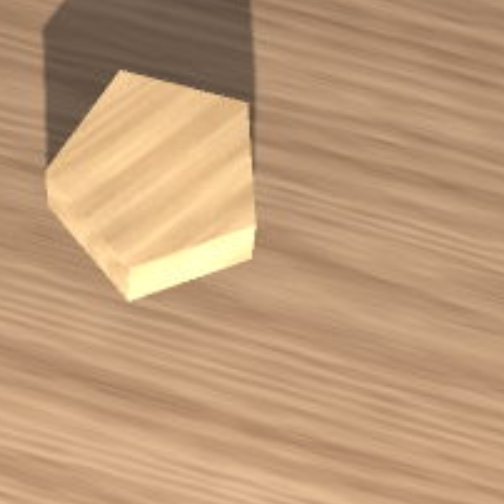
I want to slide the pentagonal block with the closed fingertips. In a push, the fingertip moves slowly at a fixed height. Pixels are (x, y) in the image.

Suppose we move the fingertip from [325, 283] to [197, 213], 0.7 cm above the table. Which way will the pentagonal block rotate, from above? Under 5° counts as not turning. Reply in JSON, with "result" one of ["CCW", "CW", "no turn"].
{"result": "no turn"}
